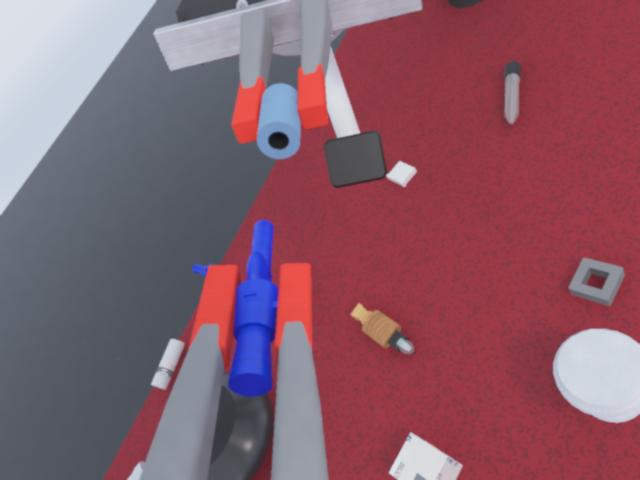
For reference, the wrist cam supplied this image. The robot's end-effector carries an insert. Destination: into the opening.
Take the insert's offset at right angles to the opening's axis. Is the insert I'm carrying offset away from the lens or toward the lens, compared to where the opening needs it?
It's offset away from the lens.
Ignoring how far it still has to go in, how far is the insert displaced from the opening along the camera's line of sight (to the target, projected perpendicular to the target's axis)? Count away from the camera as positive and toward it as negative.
+20 mm
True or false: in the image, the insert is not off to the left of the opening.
False
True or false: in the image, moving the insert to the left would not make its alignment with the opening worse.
False
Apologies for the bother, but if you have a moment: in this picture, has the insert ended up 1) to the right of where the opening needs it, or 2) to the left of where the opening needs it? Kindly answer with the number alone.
2
